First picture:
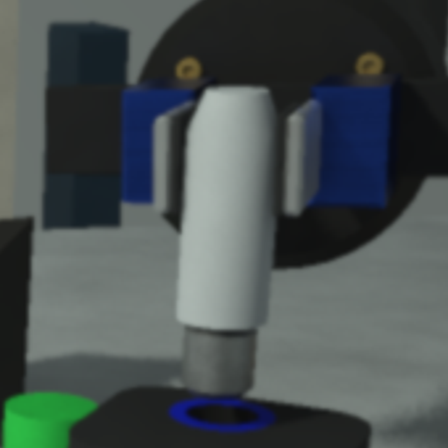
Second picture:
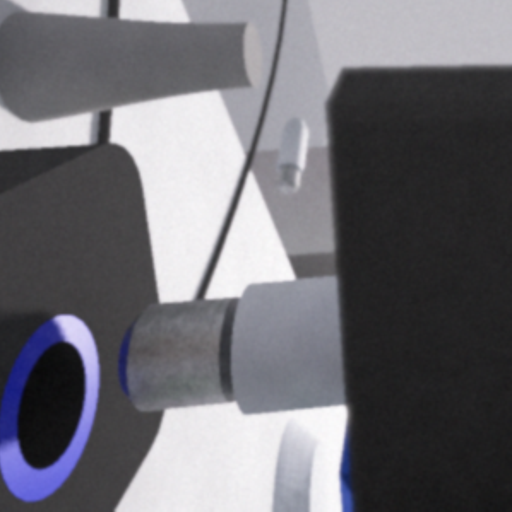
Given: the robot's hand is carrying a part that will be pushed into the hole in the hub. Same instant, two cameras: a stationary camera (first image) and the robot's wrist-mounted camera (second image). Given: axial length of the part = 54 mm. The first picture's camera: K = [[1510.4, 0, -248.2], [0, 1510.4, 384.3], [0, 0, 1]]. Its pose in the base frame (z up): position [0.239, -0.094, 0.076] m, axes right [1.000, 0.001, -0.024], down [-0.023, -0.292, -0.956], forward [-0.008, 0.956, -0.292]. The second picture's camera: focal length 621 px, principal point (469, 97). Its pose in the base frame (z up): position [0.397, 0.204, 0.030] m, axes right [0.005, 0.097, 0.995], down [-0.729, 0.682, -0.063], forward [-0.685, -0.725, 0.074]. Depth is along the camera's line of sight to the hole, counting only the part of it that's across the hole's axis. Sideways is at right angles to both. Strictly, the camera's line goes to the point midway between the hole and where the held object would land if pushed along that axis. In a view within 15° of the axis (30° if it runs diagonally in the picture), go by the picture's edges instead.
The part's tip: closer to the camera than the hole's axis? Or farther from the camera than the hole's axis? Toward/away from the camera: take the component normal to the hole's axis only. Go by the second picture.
farther
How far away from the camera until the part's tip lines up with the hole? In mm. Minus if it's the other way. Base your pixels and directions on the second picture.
-5.5
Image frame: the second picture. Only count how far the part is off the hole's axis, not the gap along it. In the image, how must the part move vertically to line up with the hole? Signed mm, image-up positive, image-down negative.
-4.2 mm
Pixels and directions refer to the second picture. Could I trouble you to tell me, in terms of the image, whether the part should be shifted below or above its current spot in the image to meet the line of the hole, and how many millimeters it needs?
Below, 4.2 mm
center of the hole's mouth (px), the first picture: (221, 414)
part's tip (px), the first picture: (216, 393)
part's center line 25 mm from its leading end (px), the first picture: (225, 257)
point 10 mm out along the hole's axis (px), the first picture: (225, 362)
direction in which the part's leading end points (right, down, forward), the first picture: [0.02, 0.96, 0.29]
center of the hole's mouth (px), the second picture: (54, 402)
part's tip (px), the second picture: (135, 357)
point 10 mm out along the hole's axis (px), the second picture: (145, 394)
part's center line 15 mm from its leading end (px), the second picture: (258, 346)
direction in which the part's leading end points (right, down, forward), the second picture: [-1.00, 0.06, -0.07]
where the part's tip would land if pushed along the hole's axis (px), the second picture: (85, 361)
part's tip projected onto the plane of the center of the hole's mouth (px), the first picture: (214, 425)
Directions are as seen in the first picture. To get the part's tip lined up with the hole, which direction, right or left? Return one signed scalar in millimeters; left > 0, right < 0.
-1.2
